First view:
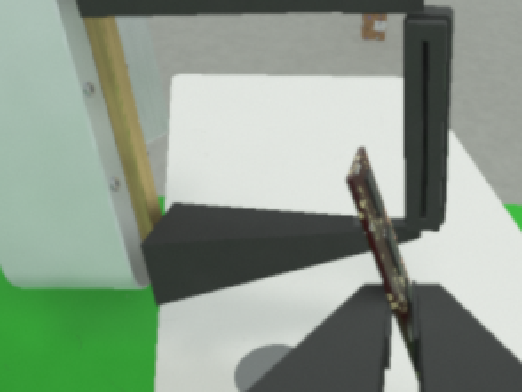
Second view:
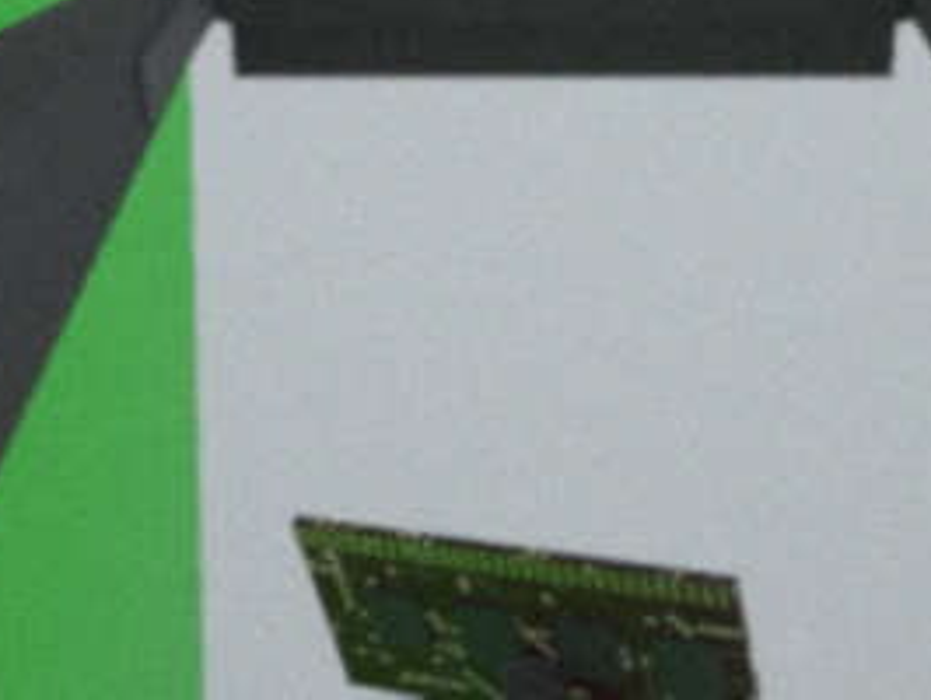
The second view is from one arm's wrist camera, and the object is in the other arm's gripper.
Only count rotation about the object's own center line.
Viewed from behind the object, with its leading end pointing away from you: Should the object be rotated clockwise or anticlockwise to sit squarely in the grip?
clockwise
